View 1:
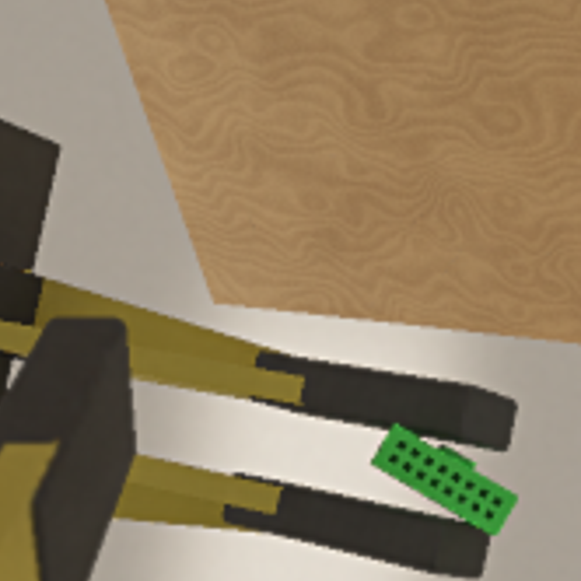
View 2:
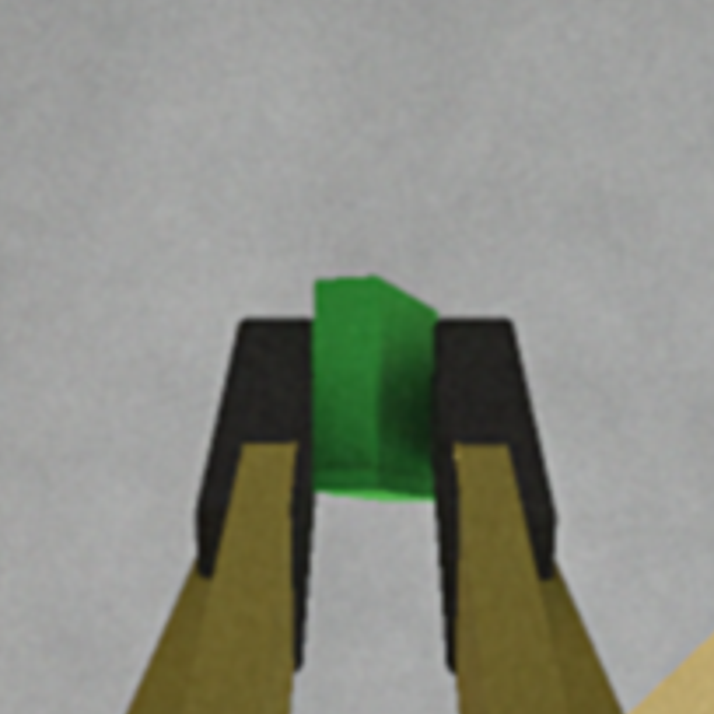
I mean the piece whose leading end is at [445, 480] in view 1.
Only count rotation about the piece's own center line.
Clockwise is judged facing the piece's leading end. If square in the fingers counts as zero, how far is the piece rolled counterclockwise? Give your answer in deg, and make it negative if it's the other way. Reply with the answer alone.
-18

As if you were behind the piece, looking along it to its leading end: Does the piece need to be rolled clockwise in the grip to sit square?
Yes
